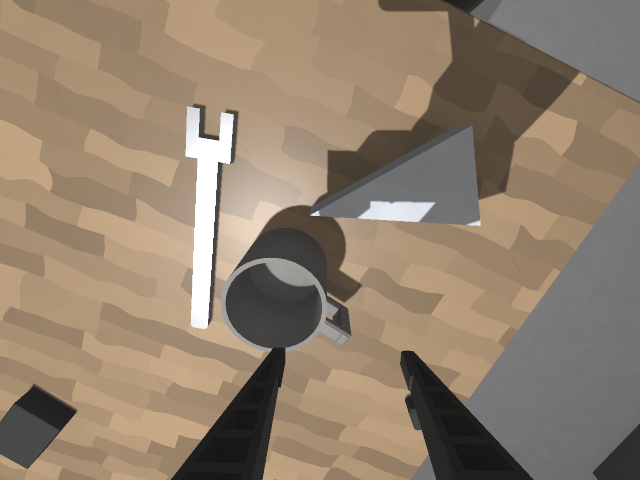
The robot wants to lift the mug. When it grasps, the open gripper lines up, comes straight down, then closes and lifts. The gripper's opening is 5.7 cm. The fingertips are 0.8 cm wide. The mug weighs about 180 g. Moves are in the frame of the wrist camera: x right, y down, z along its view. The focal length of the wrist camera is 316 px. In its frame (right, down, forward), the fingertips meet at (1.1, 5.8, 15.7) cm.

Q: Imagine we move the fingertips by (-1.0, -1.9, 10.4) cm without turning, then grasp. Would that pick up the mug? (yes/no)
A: yes

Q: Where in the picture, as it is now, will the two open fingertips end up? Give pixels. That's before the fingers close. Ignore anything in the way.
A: (286, 285) and (355, 287)

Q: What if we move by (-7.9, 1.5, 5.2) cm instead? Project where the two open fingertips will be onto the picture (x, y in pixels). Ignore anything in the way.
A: (174, 348) and (260, 350)

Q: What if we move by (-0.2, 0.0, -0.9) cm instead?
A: (279, 361) and (401, 364)

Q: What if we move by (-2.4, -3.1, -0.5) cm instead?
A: (235, 293) and (353, 296)

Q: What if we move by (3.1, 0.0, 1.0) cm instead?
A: (347, 347) and (455, 350)

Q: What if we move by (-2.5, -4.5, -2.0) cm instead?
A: (223, 267) and (355, 270)

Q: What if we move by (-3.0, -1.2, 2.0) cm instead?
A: (236, 320) and (338, 322)

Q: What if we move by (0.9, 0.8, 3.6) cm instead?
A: (306, 346) and (399, 348)

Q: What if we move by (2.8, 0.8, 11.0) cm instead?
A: (332, 316) and (400, 318)
